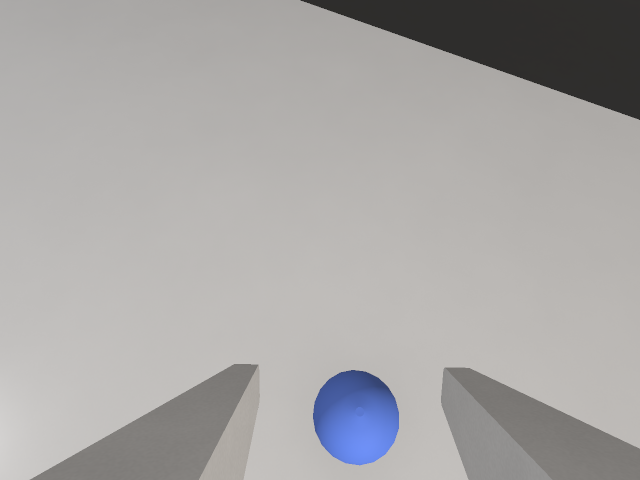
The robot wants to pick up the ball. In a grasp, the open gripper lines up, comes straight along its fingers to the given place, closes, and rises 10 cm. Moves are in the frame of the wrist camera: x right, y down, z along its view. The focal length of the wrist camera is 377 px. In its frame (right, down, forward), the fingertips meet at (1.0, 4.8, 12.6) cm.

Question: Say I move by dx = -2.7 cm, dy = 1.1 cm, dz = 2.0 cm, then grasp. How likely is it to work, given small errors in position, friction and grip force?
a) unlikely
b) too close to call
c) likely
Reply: a

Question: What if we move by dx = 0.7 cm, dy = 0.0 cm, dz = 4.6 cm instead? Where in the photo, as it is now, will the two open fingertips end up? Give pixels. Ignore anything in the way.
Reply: (291, 344) and (425, 346)

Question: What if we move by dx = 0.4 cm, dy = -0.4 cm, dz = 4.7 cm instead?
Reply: (284, 333) and (417, 336)
